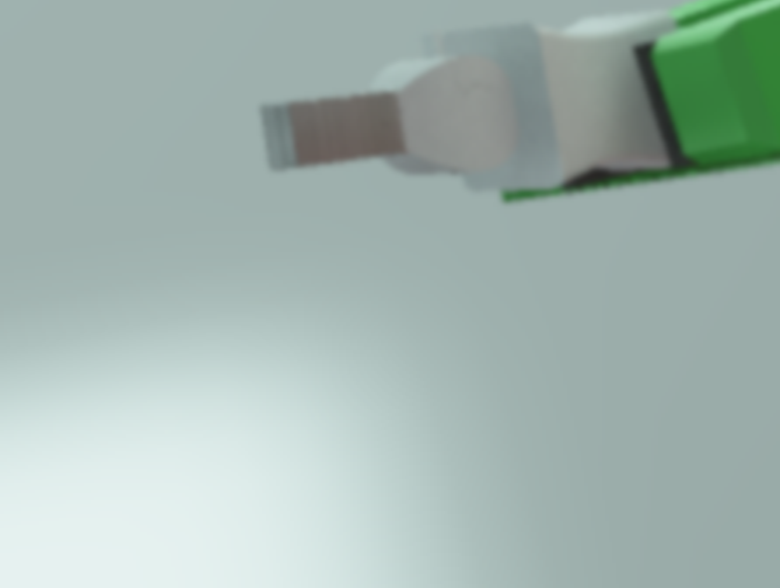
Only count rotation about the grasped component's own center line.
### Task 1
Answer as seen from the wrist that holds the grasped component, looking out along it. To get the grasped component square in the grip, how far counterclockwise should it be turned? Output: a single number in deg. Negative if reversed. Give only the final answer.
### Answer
-7

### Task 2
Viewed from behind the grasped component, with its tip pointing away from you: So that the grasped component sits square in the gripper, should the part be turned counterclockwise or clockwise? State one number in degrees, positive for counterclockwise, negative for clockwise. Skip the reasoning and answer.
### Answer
-7
